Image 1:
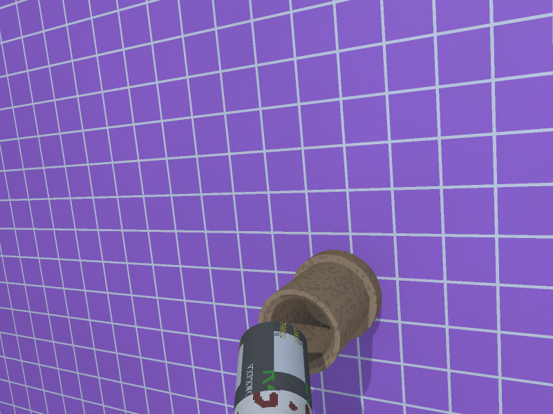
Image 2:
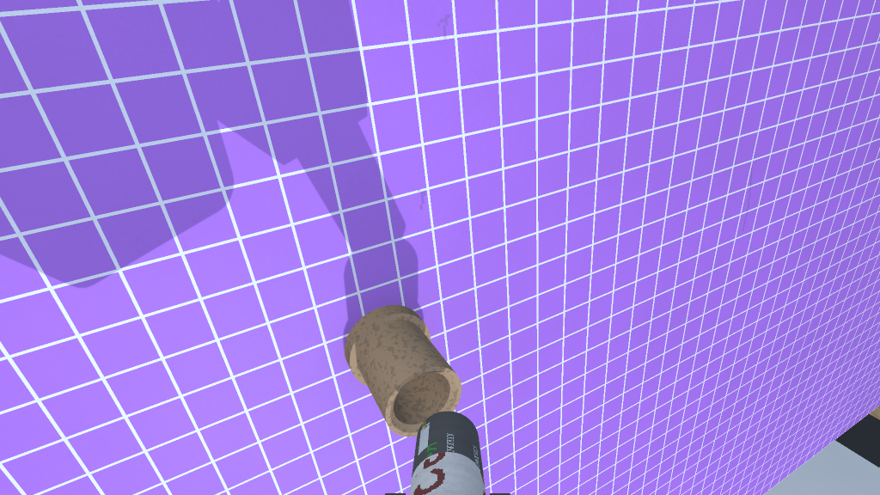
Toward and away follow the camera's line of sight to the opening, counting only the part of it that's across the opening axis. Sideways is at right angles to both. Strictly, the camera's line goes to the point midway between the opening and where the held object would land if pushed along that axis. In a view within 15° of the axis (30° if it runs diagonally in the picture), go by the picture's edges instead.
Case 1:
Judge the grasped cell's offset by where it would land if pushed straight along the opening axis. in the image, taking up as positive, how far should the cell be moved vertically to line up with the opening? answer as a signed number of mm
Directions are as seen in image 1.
-1.6 mm
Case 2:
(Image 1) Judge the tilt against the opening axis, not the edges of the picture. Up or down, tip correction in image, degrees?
Down 32°
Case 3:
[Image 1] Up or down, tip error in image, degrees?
Up 32°
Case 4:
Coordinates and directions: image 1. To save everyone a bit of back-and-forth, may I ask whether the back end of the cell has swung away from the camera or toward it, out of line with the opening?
Toward
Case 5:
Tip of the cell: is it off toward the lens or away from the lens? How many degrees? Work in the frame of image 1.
Away from the lens, 3°
